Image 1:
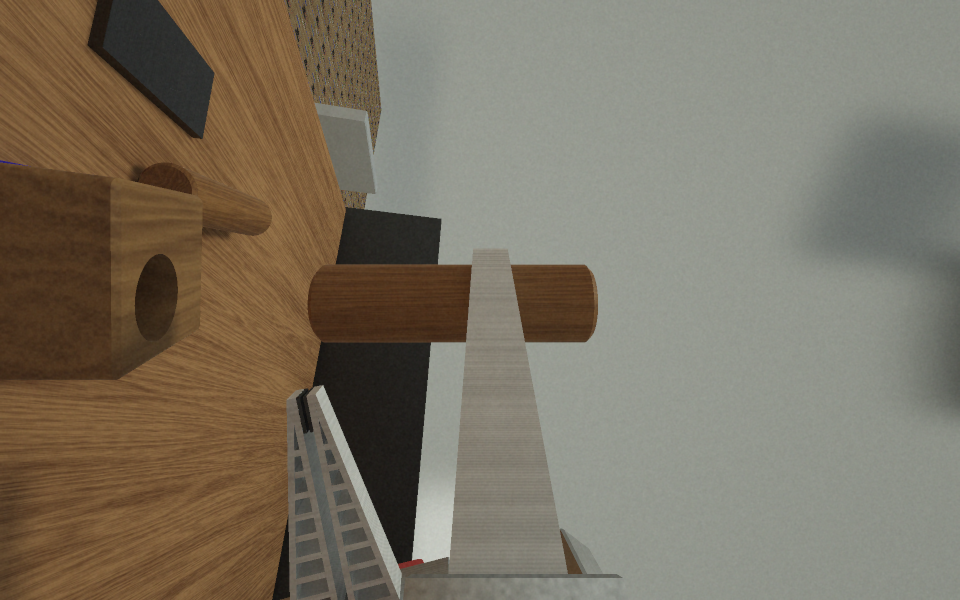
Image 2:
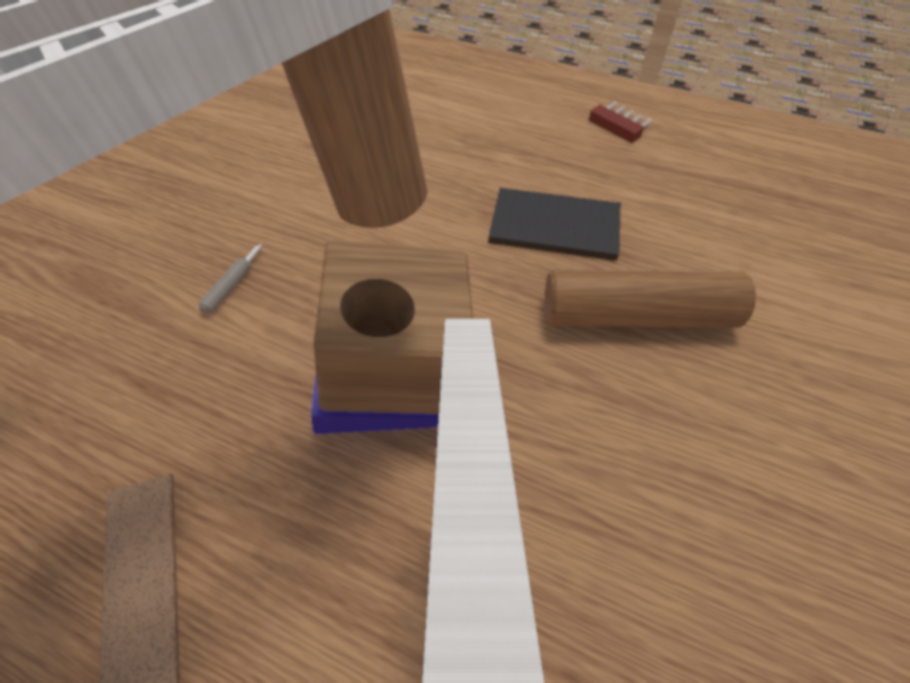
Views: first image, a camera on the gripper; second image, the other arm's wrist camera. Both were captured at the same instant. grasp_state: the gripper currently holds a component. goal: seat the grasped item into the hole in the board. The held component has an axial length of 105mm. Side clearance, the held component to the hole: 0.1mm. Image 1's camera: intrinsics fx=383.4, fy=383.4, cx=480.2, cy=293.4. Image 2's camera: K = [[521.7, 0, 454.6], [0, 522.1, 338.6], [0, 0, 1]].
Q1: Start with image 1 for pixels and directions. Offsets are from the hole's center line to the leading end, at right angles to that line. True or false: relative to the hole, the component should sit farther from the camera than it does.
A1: True
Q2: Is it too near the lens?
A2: Yes
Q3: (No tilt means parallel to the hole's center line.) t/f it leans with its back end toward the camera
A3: true
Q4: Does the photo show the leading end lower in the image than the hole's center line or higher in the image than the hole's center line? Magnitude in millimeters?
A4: higher, 1.2 mm
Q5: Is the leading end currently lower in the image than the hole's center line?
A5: no
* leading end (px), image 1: (322, 303)
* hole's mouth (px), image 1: (158, 297)
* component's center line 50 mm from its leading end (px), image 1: (449, 303)
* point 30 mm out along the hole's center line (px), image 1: (254, 302)
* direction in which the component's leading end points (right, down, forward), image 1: [-1.00, 0.00, 0.00]
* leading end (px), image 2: (383, 203)
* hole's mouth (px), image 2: (378, 306)
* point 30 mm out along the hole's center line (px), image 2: (382, 256)
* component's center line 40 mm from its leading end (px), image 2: (348, 81)
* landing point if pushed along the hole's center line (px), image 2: (375, 303)
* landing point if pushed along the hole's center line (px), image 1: (157, 294)
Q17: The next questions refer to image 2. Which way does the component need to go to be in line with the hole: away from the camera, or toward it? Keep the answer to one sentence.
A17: It needs to go toward the camera.
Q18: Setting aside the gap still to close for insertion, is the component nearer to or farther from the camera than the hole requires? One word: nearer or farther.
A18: farther
